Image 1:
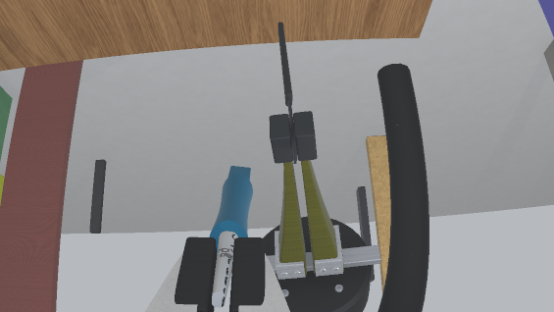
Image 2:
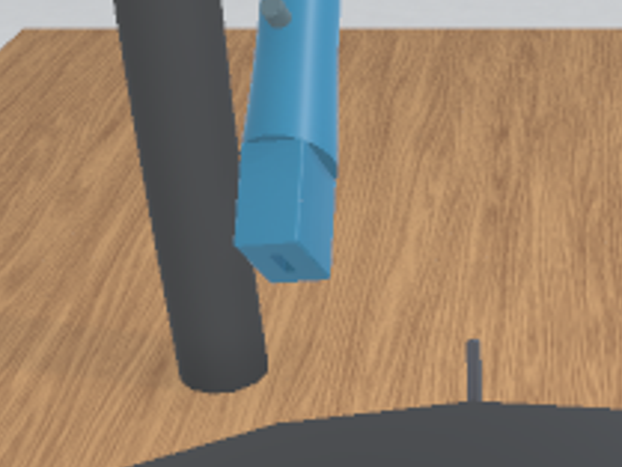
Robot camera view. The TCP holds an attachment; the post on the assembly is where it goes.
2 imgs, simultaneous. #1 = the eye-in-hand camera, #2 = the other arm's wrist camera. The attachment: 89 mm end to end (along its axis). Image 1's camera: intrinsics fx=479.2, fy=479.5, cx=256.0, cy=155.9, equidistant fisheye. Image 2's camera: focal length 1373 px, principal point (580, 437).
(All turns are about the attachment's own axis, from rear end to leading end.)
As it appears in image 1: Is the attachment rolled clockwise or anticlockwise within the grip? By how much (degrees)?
clockwise, 6°
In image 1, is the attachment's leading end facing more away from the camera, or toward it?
away
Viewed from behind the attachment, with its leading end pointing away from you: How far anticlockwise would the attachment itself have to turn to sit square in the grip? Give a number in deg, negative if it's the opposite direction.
+6
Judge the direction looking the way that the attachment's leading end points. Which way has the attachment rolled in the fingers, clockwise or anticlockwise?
clockwise
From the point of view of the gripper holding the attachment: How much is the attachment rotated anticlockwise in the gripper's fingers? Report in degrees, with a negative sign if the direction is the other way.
-6
